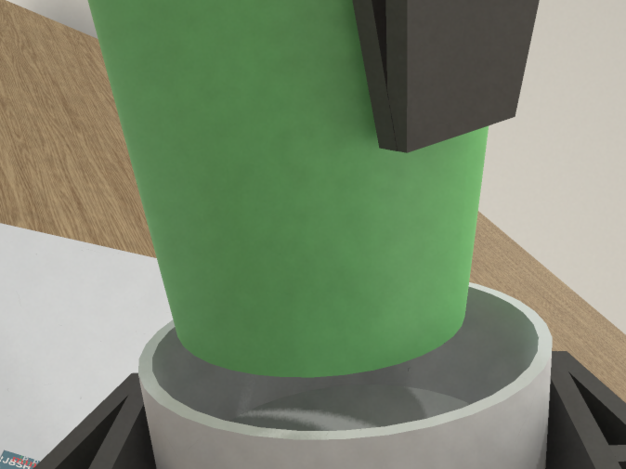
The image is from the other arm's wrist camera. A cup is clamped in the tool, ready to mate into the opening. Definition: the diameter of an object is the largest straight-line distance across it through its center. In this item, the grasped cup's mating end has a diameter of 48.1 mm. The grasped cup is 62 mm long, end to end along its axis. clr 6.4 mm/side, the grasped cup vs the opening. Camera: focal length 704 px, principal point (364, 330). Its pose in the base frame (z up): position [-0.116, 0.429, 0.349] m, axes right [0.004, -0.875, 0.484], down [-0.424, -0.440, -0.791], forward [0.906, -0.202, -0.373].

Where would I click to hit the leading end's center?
(321, 311)

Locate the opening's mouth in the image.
(345, 334)

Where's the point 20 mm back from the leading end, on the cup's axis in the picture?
(314, 194)

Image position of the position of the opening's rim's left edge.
(156, 348)

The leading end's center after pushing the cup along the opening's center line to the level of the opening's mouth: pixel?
(322, 321)

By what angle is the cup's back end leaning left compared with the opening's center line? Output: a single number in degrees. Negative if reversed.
-0.8

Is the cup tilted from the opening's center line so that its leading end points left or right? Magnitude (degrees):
0.8° left

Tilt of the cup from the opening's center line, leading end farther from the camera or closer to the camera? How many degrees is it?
1.2° farther

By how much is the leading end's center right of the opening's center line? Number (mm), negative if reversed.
-4

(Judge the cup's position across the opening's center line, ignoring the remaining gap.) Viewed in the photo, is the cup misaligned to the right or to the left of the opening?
Left

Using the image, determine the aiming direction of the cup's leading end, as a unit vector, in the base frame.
[-0.03, -0.52, -0.86]

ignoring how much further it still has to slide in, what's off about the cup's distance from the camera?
it's too far

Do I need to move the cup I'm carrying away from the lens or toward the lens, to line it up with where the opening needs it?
I need to move it toward the lens.

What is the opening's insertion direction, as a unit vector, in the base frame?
[-0.04, -0.53, -0.85]

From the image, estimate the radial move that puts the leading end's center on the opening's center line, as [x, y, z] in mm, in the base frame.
[-6.2, -3.3, 2.4]

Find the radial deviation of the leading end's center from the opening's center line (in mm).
7
